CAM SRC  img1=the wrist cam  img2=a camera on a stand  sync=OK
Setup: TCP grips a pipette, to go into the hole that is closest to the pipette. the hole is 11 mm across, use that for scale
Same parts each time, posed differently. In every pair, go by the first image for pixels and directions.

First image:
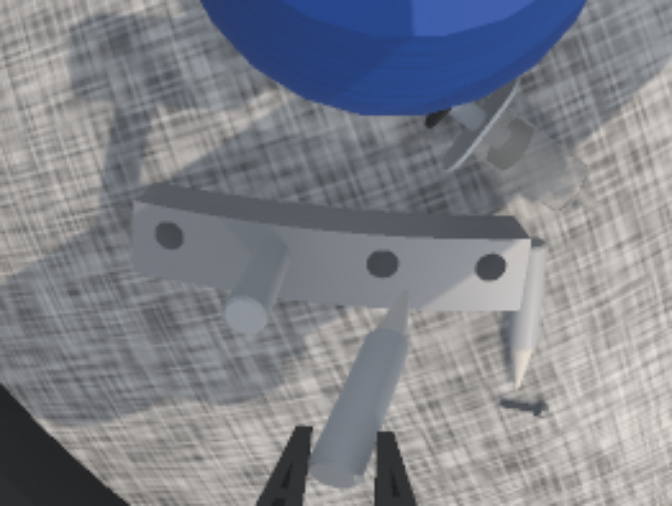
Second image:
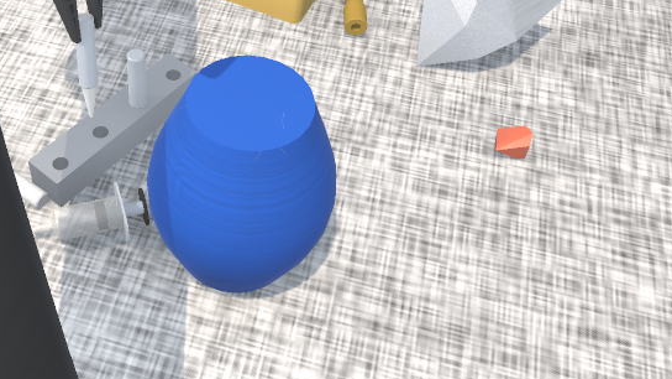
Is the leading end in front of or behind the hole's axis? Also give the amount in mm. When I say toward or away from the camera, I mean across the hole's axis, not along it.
1 mm behind
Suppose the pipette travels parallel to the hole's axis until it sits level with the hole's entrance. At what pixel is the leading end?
(403, 263)

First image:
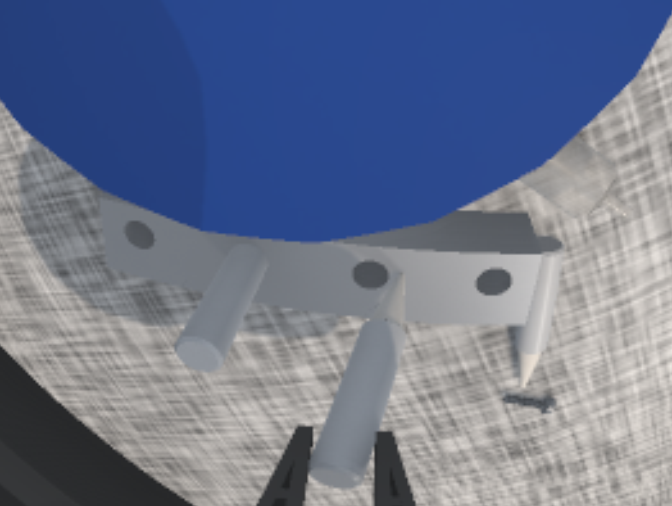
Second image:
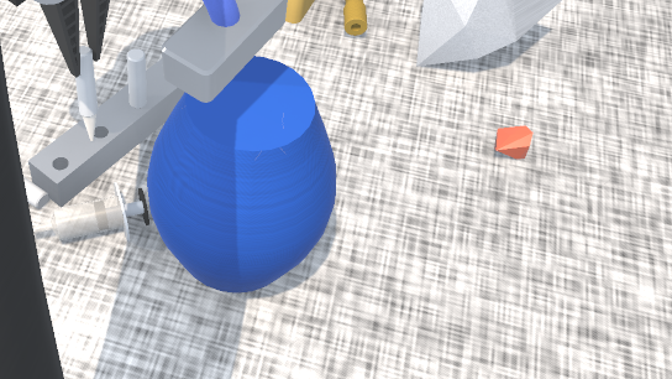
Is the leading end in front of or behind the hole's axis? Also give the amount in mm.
1 mm in front
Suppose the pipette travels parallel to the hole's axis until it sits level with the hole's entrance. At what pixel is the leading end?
(401, 274)
